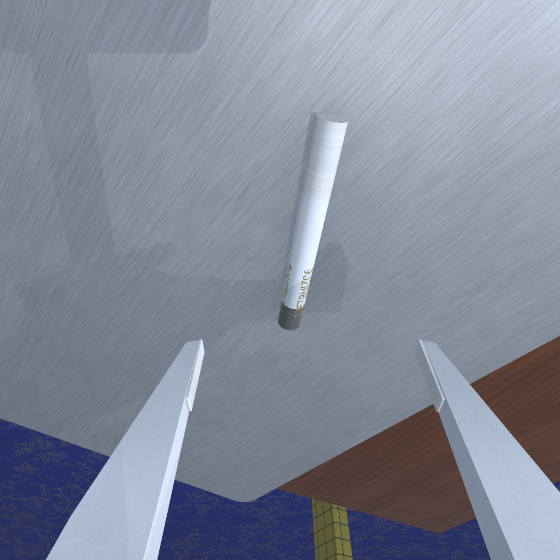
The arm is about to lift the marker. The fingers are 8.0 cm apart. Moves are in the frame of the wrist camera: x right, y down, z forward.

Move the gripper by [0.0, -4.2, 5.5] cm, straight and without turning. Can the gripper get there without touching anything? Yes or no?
Yes
